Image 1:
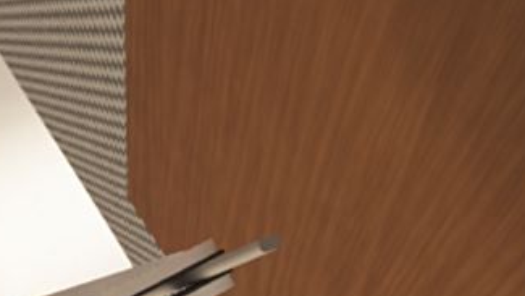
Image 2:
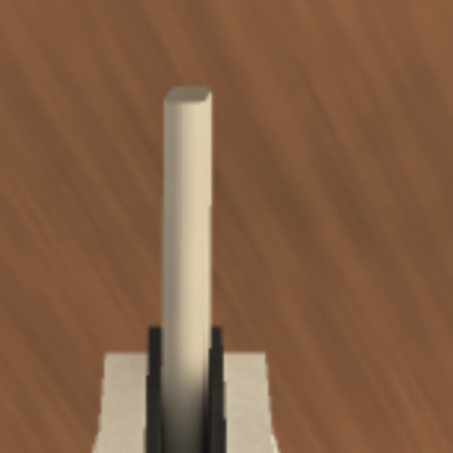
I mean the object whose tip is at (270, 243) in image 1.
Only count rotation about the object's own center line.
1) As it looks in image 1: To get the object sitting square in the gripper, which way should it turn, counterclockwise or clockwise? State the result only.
Counterclockwise
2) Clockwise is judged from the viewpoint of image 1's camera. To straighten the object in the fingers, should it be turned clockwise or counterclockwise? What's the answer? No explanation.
Counterclockwise
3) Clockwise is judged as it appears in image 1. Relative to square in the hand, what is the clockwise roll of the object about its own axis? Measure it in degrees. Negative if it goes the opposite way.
7
